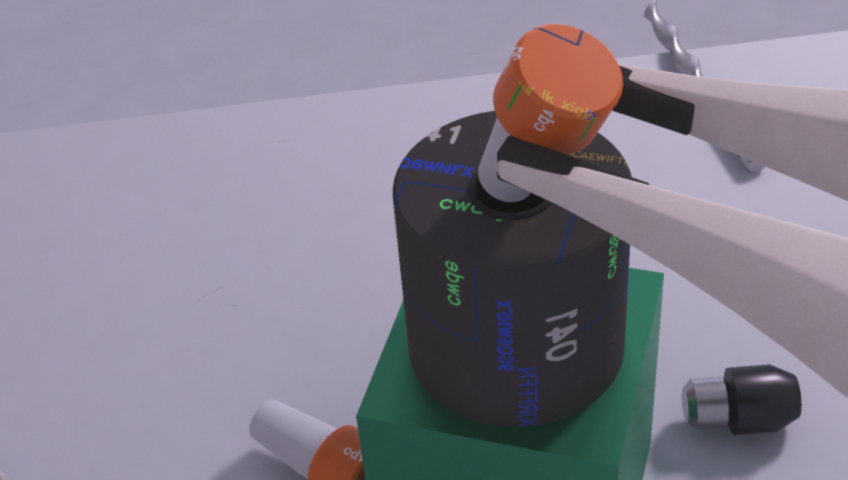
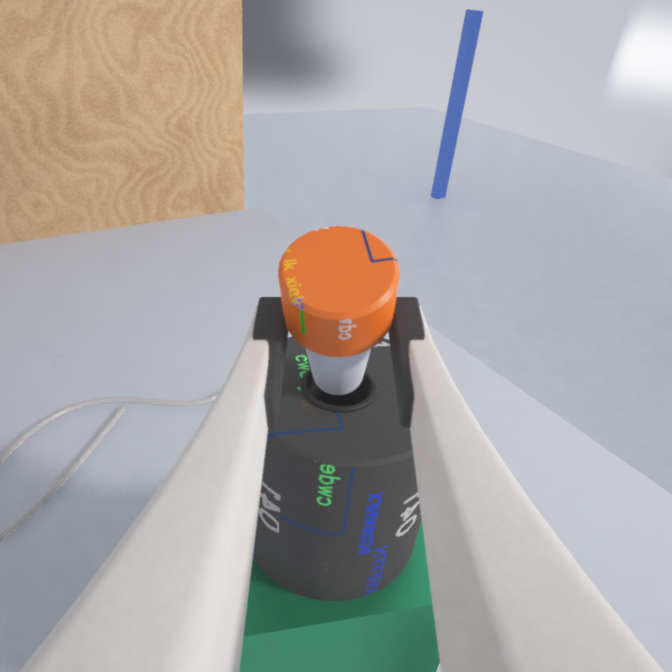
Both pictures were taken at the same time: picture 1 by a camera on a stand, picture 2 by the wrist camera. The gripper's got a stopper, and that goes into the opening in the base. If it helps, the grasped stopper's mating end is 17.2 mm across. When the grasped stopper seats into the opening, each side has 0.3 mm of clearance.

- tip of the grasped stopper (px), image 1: (506, 177)
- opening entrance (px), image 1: (512, 186)
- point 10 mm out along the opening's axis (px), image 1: (511, 153)
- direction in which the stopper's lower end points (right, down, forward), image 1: [-0.26, 0.48, 0.84]
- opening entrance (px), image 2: (339, 383)
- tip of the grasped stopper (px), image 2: (338, 372)
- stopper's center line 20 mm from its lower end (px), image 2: (338, 330)
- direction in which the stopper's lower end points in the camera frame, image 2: [0.00, 0.54, 0.84]
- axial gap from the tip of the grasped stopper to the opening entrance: 2.9 mm
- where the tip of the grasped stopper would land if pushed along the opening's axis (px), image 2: (337, 380)
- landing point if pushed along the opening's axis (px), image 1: (506, 186)

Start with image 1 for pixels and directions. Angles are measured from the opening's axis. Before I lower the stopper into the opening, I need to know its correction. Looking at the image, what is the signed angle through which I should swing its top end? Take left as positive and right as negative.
19°

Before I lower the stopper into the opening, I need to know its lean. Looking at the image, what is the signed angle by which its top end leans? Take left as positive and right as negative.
-19°

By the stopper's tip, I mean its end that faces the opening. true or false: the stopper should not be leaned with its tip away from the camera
true

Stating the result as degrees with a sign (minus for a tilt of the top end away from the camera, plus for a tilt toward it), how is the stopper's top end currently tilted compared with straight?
+15°

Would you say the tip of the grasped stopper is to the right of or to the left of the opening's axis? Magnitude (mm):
1.3 mm left

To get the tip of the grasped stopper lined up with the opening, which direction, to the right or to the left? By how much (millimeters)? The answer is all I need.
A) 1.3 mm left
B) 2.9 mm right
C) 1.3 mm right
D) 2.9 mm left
C

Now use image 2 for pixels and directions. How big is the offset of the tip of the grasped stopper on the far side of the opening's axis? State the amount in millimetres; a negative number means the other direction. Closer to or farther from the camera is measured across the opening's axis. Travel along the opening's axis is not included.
+1.2

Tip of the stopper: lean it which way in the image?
Left
